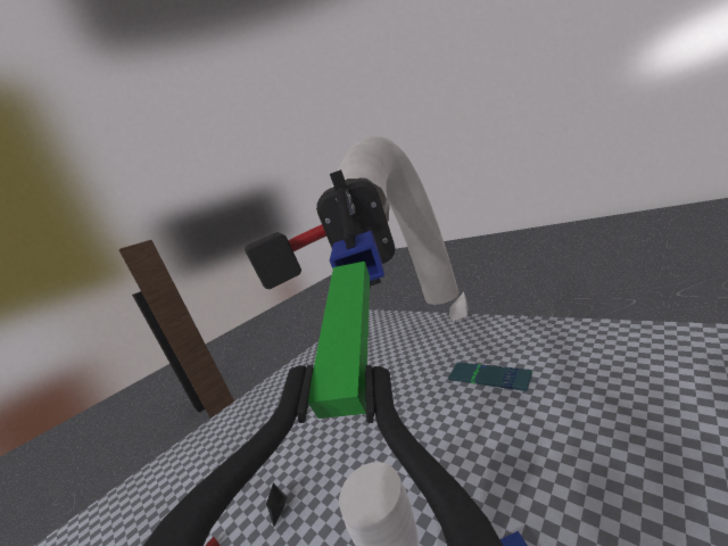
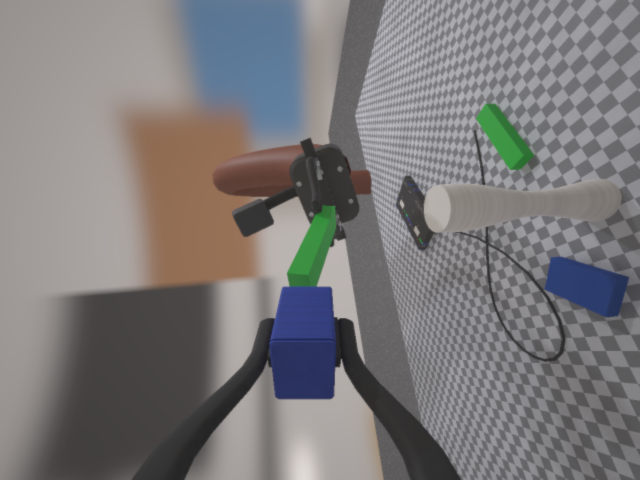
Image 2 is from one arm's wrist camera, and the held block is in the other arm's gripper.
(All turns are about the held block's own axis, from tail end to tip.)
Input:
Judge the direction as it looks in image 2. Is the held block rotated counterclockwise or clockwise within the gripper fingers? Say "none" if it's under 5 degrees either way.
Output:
clockwise

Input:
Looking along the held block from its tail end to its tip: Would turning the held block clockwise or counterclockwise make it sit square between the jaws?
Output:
clockwise

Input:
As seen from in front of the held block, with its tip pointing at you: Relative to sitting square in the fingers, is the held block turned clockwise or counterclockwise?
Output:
clockwise
